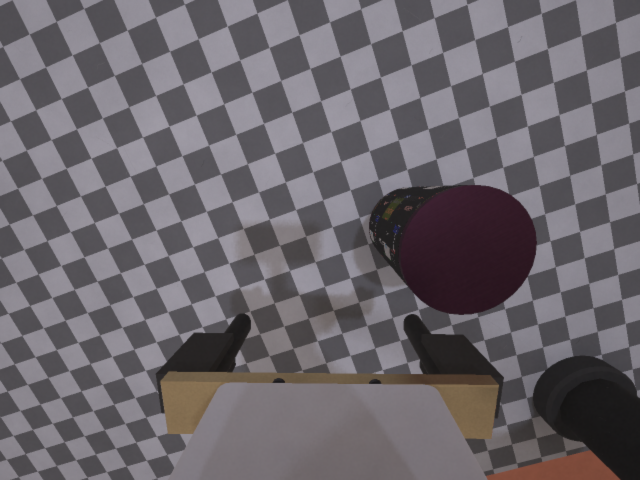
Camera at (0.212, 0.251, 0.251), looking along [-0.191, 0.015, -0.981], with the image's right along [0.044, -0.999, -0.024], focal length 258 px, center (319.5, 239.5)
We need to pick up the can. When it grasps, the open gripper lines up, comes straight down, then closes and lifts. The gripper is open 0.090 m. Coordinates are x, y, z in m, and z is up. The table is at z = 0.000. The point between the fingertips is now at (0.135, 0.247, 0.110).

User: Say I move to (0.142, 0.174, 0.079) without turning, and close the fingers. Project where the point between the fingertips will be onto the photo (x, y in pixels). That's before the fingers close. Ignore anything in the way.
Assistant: (431, 296)

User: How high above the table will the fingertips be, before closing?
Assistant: 0.079 m

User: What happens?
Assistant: It slips out as the fingers close.
